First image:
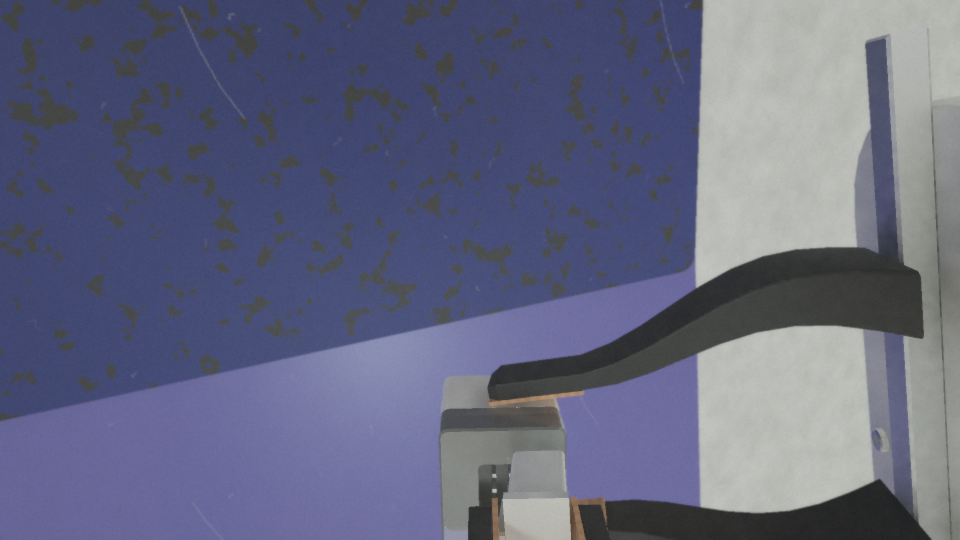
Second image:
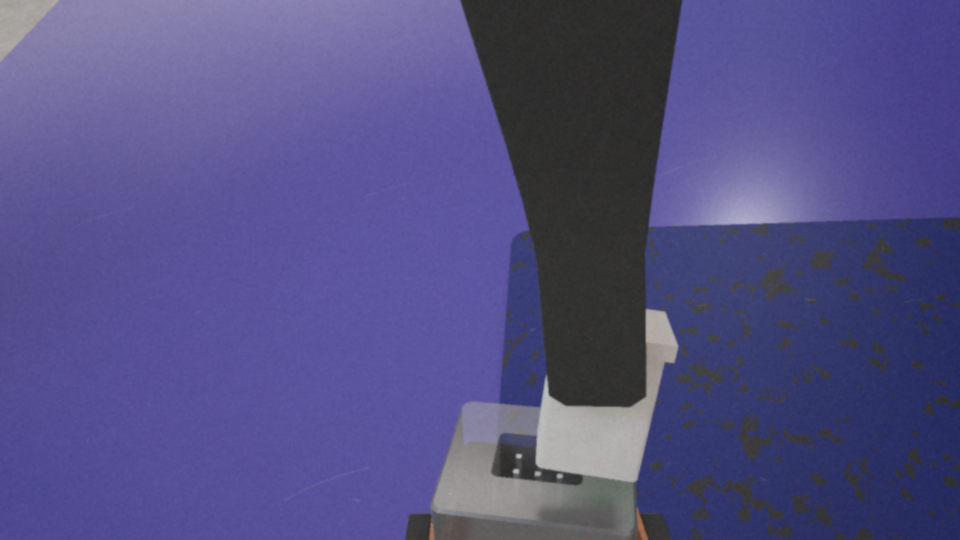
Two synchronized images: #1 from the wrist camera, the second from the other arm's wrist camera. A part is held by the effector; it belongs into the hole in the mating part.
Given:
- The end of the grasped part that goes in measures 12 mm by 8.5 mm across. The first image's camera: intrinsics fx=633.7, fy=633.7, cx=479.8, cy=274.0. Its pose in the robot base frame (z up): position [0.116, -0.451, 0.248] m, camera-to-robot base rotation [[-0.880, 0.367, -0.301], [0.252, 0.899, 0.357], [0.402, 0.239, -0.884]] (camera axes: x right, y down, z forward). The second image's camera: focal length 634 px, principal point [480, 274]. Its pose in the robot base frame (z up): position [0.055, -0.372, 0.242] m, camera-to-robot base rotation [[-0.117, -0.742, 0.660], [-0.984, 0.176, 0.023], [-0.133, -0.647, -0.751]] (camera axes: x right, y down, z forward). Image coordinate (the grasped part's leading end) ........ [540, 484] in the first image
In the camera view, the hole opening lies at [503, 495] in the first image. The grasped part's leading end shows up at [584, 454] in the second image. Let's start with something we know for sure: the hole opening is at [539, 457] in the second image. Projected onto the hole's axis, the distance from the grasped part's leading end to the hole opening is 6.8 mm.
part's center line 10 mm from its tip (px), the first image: [539, 514]
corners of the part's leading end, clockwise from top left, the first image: [512, 450], [564, 449], [568, 518], [517, 519]
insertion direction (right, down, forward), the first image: [-0.01, -0.24, 0.97]
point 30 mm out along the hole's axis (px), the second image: [540, 262]
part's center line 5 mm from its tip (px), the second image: [591, 420]
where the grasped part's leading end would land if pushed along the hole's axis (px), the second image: [582, 495]
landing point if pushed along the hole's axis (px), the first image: [536, 463]

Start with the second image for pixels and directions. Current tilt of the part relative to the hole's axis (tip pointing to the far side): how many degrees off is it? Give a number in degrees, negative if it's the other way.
-7

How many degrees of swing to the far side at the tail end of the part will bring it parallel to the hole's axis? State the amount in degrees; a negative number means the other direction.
-7

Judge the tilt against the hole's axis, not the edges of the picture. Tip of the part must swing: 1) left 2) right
2

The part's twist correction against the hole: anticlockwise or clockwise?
The twist correction is clockwise.

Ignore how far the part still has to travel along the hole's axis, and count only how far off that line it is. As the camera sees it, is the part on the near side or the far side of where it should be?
the near side

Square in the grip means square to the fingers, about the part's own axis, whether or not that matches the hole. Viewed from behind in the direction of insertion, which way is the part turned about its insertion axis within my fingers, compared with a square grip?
Anticlockwise

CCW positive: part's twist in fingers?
+3°
